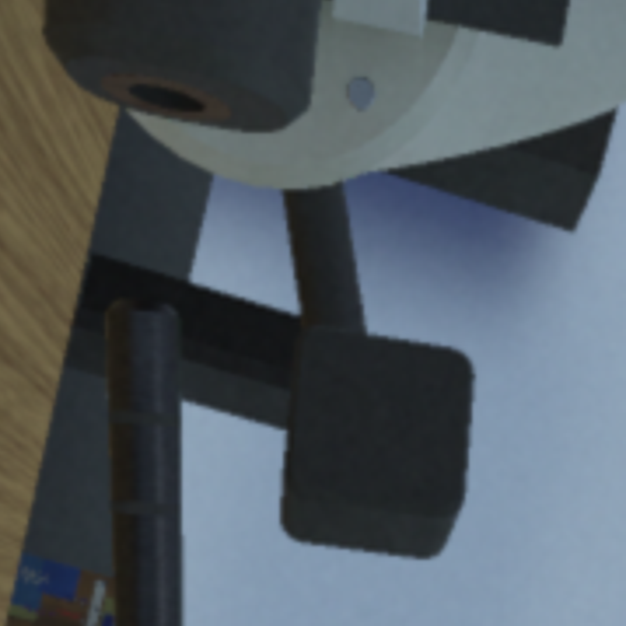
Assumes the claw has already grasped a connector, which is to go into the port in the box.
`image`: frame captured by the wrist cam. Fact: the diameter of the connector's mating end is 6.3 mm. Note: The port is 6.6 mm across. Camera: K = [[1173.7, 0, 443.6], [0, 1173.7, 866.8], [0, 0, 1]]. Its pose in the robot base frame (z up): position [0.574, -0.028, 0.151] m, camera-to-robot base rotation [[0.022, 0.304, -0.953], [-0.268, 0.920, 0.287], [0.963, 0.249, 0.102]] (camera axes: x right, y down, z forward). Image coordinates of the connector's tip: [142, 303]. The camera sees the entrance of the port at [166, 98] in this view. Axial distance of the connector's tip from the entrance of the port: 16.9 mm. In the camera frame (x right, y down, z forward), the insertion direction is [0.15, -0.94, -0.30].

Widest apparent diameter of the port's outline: 80 px
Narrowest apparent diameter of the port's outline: 21 px
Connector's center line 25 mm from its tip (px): [148, 597]
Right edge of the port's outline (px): [205, 107]
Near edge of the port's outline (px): [167, 87]
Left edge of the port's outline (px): [127, 88]
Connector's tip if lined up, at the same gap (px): [151, 310]
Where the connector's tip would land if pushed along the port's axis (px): [158, 82]
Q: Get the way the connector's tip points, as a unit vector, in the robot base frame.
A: [0.00, -0.98, -0.22]
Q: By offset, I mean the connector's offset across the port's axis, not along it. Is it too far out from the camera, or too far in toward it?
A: Too far in toward the camera, 4.0 mm.
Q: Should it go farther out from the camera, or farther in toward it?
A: Farther out from the camera, 4.0 mm.
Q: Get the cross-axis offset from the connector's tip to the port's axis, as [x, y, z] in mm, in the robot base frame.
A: [-4.1, 0.0, -0.1]
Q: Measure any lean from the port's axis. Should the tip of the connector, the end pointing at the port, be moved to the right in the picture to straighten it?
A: Yes
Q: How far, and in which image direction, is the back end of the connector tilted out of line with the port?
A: 5.5° to the right
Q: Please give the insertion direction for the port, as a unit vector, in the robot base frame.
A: [0.00, -0.99, -0.12]
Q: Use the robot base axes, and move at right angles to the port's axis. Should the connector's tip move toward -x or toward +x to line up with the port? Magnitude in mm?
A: -x, 4.1 mm
